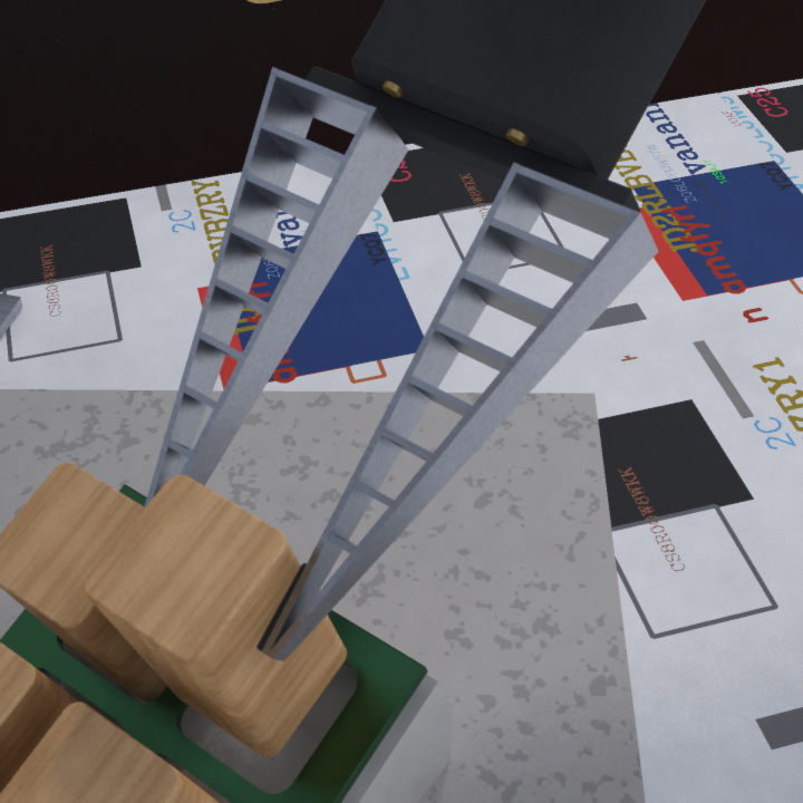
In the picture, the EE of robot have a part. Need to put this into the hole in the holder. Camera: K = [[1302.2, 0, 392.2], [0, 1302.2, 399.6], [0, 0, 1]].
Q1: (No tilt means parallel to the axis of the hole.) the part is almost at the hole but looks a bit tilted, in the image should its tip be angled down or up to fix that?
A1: its tip should be angled up.
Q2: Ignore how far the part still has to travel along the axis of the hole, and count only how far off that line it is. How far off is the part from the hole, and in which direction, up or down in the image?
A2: 4 mm up
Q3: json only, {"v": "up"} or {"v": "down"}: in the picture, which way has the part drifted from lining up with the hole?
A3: {"v": "up"}
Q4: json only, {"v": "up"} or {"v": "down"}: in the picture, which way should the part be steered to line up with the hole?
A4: {"v": "down"}
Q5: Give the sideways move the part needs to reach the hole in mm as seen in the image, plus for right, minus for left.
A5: -2 mm
